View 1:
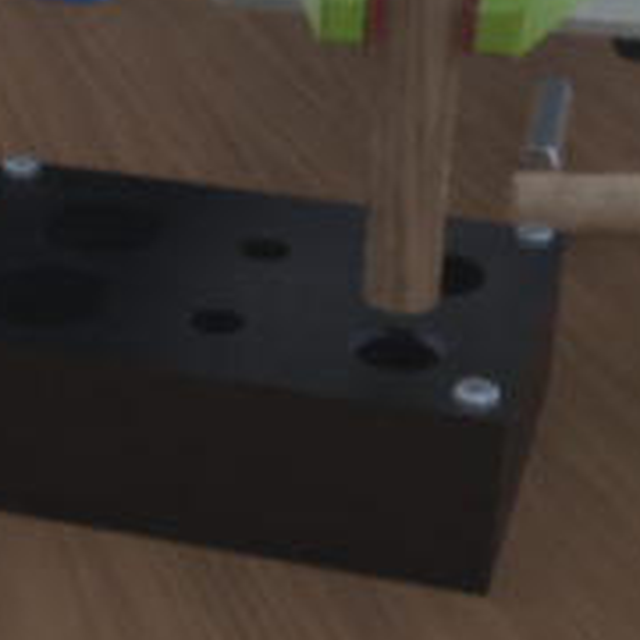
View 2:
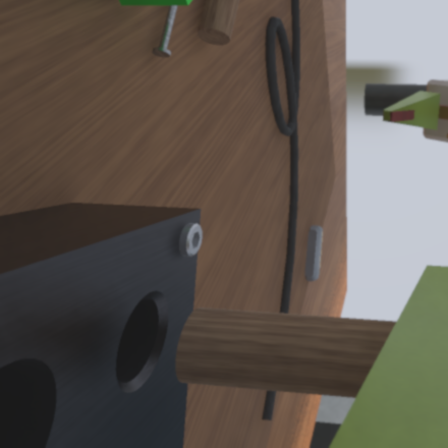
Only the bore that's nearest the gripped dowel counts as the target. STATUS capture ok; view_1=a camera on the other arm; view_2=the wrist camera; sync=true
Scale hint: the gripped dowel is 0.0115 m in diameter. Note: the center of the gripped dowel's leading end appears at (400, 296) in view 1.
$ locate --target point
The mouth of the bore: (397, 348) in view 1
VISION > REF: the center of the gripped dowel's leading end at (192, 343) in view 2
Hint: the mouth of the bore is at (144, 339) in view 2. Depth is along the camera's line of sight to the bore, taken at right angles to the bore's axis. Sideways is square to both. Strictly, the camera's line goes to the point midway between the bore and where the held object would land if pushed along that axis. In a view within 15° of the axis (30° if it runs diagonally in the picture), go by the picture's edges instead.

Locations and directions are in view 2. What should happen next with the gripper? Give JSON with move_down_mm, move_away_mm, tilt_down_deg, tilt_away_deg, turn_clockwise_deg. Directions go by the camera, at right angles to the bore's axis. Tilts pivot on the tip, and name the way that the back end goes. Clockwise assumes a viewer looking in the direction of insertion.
{"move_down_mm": -0.1, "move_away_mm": -0.1, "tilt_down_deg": 0, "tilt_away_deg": 0, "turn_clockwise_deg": 0}

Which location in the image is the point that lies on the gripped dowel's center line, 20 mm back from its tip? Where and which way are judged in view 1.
(410, 175)

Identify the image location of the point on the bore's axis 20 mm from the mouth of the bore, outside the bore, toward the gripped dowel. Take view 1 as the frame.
(406, 230)

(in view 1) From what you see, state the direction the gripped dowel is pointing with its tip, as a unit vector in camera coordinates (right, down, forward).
[-0.03, 0.87, 0.50]

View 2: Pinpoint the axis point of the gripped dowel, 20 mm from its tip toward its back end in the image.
(303, 352)

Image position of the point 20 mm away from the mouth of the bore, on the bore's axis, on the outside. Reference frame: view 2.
(253, 348)

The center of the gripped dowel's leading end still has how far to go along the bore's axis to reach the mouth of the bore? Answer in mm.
9 mm

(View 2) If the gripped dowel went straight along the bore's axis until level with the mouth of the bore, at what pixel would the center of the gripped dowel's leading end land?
(144, 339)

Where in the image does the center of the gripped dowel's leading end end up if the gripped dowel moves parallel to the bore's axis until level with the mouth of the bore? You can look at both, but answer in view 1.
(396, 348)
